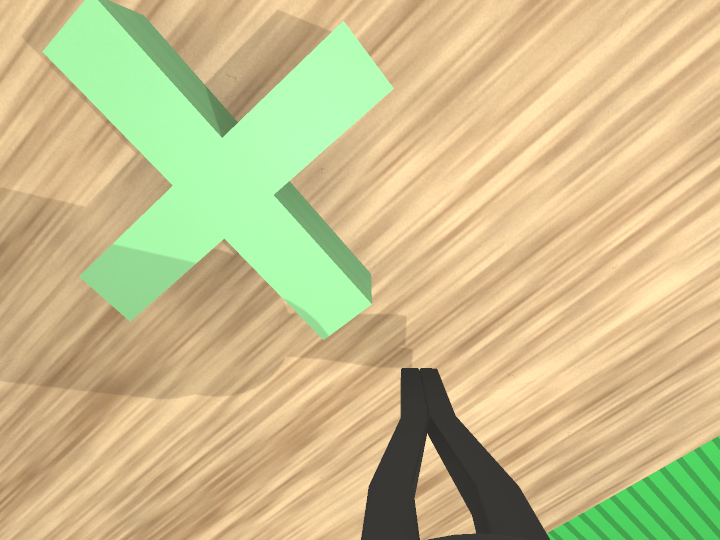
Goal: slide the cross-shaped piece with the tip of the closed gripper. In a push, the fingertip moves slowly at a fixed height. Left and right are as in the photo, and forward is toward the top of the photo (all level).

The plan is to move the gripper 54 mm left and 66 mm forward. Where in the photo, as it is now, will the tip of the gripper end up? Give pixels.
(274, 220)

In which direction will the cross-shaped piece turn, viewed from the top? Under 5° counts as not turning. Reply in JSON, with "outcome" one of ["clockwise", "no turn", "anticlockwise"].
{"outcome": "no turn"}

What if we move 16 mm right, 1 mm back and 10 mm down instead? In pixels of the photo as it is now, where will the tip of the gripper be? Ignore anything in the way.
(452, 365)
